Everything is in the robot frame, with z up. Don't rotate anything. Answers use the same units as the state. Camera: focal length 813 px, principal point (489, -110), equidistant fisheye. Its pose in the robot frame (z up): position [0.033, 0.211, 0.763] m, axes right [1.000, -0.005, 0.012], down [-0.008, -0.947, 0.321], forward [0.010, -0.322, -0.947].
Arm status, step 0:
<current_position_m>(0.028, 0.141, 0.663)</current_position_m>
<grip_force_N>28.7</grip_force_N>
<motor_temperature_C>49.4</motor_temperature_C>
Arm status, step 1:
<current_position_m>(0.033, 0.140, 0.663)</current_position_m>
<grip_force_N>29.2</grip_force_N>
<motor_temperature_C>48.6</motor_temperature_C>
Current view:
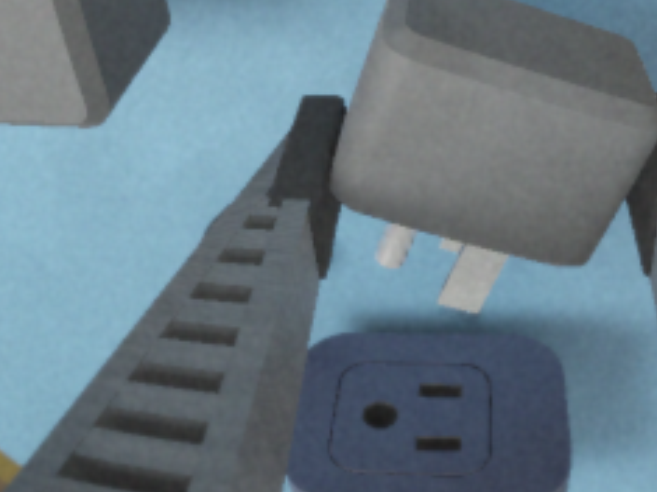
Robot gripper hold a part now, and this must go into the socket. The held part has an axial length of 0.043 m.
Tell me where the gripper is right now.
(0.033, 0.140, 0.663)
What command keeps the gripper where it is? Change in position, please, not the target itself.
(0.000, 0.000, 0.000)
